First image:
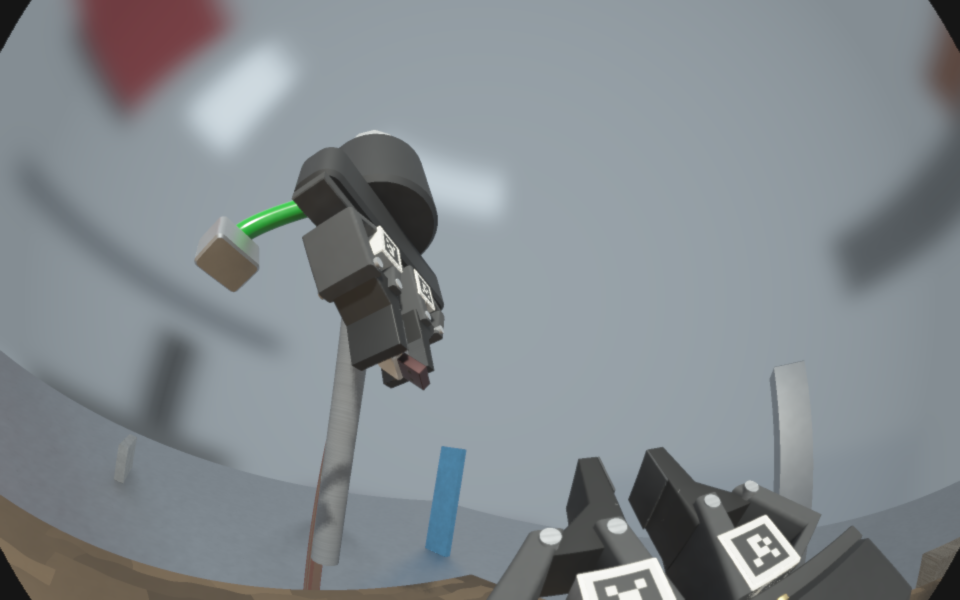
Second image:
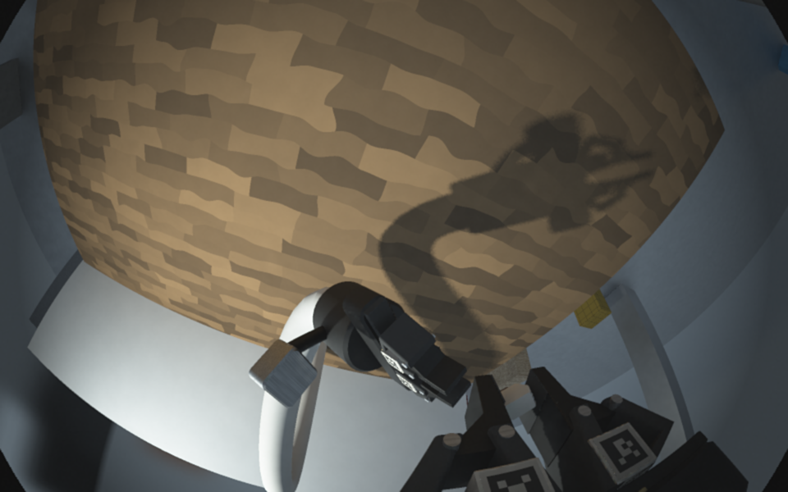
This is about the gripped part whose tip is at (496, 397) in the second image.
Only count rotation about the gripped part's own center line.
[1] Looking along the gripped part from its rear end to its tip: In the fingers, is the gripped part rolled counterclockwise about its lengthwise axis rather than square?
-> yes
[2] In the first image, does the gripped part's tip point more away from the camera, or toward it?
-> toward
